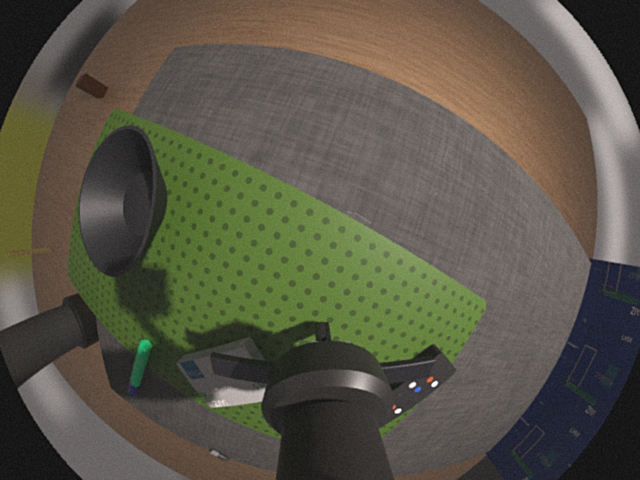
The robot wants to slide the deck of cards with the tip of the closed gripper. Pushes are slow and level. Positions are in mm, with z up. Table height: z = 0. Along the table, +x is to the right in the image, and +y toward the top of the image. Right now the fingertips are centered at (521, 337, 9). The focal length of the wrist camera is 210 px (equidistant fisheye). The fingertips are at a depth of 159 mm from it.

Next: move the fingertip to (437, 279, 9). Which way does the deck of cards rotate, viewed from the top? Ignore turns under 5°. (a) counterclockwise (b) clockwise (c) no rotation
c

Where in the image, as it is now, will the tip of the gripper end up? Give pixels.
(233, 374)

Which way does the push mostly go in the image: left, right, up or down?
left
